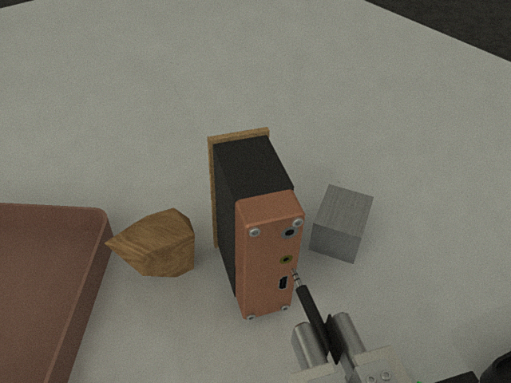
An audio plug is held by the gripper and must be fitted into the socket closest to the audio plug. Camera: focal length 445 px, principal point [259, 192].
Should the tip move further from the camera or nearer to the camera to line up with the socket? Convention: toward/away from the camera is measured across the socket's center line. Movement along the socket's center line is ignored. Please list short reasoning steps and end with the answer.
Tip at [292, 269], socket at [286, 259]
Gap along the axis ≈ 11.1 mm
Pushed straight in, it lands at [286, 255]
Its miss has a component of 3.7 px nearer to the camera
Scale that way ≈ 0.86 px/mm
Offset = 3.7 / 0.86 = 4.3 mm
So: Further
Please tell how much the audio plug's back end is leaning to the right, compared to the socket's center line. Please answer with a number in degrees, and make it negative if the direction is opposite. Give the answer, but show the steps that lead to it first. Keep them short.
Tip at [292, 269]
30 mm back along its center line: [311, 311]
If it were straight, that would be at [311, 311]
The difference has a component of 0.6 px to the right
At about 1.76 px/mm, that's 0.6 / 1.76 = 0.3 mm
Its back end leans asin(0.3 / 30) = 1° that way, so its tip points to the left
So: 1
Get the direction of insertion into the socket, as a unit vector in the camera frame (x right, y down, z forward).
[-0.31, -0.69, 0.66]
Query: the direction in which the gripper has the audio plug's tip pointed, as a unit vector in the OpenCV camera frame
[-0.32, -0.69, 0.65]
